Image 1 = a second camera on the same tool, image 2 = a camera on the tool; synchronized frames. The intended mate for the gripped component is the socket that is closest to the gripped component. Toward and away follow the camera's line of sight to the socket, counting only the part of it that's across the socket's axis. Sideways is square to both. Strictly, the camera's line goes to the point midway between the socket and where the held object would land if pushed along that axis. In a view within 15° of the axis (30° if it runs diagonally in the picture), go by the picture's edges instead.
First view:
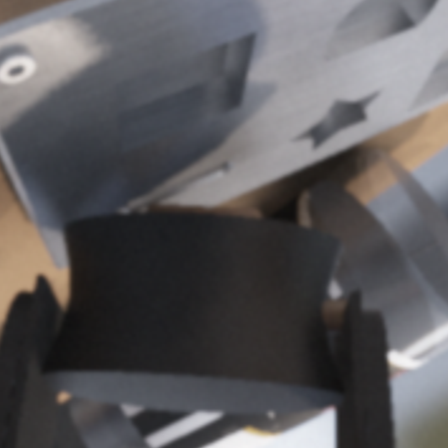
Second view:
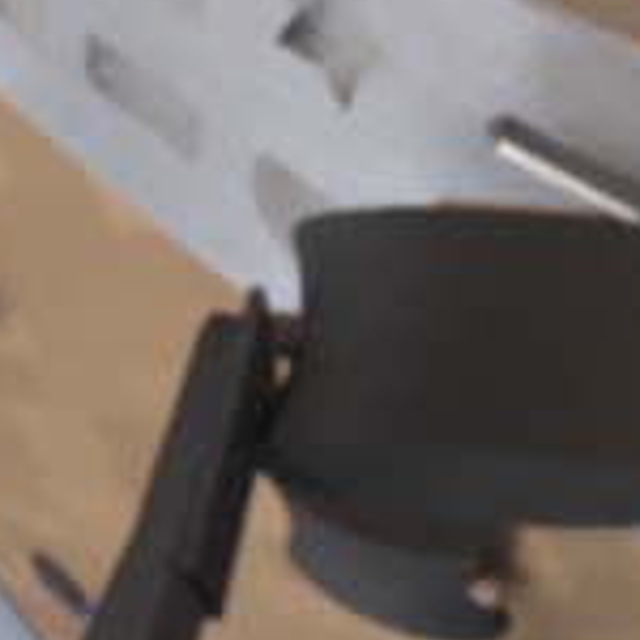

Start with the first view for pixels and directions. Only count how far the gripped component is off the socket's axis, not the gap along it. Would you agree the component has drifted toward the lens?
Yes

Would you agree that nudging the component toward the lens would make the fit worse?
Yes

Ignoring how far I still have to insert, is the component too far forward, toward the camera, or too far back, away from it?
It's too far forward.

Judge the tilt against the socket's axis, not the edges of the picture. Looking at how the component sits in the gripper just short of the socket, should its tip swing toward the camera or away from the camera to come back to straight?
Its tip should swing 18° toward the camera.

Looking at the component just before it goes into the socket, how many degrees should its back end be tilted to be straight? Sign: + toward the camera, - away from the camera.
-18°

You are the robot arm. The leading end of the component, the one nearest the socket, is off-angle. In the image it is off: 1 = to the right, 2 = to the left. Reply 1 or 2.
1

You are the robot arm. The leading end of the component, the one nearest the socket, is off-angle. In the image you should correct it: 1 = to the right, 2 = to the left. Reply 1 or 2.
2

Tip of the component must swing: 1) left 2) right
1

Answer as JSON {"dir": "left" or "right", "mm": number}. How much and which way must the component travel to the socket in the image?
{"dir": "left", "mm": 2}

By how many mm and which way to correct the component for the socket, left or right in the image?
2 mm left
